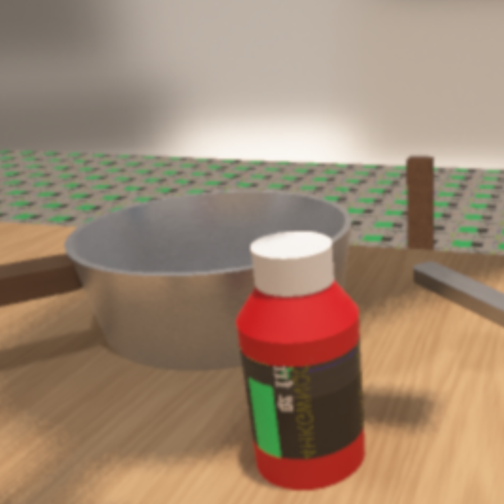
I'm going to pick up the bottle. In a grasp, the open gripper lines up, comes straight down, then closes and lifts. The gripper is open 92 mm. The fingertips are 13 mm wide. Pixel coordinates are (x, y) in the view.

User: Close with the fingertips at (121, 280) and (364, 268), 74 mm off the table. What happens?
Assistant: A finger catches its edge, and pushes it aside.
